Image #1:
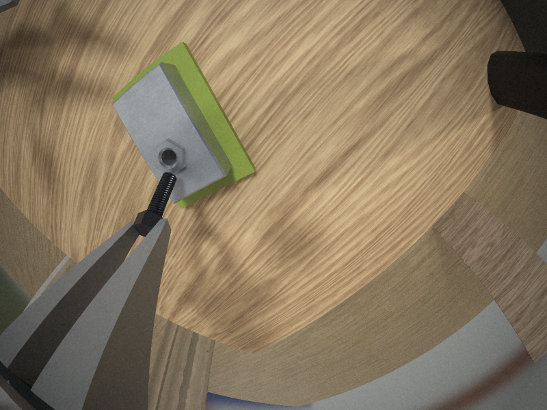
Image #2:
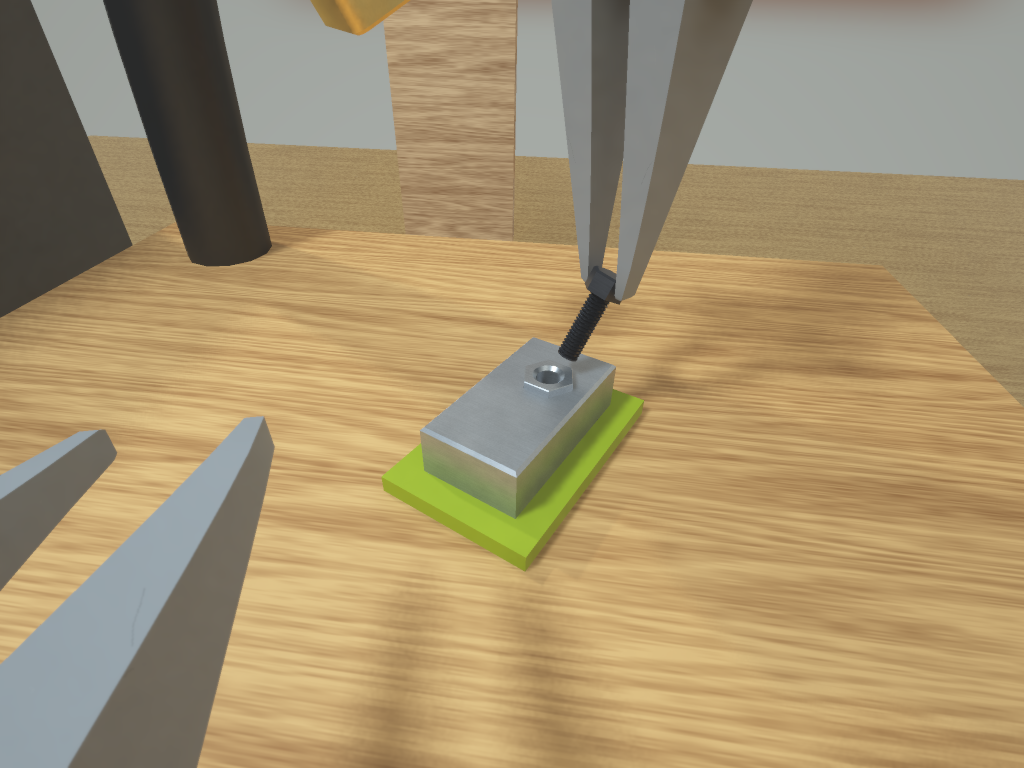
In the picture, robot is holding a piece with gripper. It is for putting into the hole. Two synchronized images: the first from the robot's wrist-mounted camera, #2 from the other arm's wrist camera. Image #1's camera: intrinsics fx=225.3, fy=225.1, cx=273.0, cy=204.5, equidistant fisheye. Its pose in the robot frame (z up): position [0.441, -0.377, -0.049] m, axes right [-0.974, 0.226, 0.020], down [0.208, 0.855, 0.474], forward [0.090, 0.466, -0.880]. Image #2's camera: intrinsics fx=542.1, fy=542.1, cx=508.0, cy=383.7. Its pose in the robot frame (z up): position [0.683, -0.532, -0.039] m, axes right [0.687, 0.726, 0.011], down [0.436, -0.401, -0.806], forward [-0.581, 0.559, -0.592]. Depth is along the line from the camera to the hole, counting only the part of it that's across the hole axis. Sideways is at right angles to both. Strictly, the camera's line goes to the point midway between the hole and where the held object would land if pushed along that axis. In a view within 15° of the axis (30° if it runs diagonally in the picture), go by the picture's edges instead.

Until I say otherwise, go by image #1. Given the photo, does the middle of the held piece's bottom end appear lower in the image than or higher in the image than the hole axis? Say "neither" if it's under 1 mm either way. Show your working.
Tip at (169, 176), hole at (167, 158)
Gap along the axis ≈ 6.5 mm
Pushed straight in, it lands at (173, 173)
Its miss has a component of 15.1 px down in the image
Scale that way ≈ 1.25 px/mm
Offset = 15.1 / 1.25 = 12.1 mm
=> Lower
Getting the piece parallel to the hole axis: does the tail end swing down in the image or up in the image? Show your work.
Tip at (169, 176)
30 mm back along its center line: (156, 209)
If it were straight, that would be at (152, 193)
The difference has a component of 14.0 px down in the image
At about 1.46 px/mm, that's 14.0 / 1.46 = 9.6 mm
Its tail end leans asin(9.6 / 30) = 19° that way, so its tip points up in the image
=> Up
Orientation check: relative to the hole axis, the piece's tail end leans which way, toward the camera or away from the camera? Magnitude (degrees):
Away, 19°
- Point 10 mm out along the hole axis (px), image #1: (162, 162)
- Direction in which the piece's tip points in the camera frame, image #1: [0.06, -0.81, 0.59]
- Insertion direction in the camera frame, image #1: [-0.02, -0.47, 0.88]
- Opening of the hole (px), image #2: (548, 374)
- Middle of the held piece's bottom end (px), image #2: (566, 355)
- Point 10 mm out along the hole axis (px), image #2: (549, 359)
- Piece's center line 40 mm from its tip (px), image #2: (603, 290)
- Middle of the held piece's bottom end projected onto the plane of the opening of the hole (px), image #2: (566, 365)
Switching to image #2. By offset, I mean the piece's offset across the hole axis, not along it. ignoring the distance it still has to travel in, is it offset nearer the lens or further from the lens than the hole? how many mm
further from the lens, 9.6 mm
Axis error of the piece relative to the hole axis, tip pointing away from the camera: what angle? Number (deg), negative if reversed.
-12
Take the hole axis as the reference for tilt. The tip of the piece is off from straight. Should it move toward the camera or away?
away
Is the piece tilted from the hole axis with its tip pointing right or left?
Left
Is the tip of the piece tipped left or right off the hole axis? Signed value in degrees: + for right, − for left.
-23
